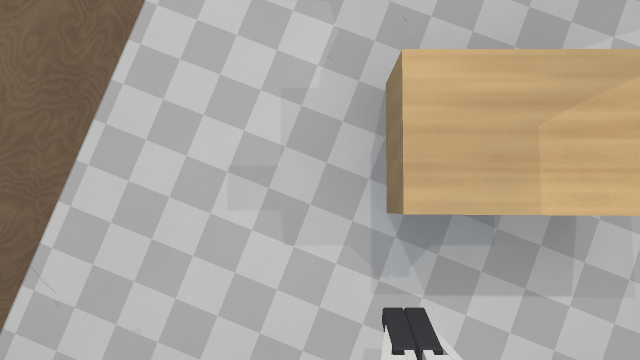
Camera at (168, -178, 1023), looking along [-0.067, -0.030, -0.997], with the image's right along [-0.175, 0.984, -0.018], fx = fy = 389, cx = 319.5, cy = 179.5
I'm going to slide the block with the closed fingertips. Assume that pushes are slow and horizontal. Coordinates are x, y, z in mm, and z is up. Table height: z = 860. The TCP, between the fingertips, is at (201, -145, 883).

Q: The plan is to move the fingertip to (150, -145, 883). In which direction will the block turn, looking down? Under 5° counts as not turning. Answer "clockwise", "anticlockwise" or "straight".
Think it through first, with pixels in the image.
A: The push goes from (403, 315) to (423, 174).
In the image, it goes mostly up.
The center of mass is at (498, 140). Projected to the push's height, it's at (504, 138).
The push's line passes left of the center of mass.
Pushing up, left of the center of mass, turns it clockwise.
Answer: clockwise
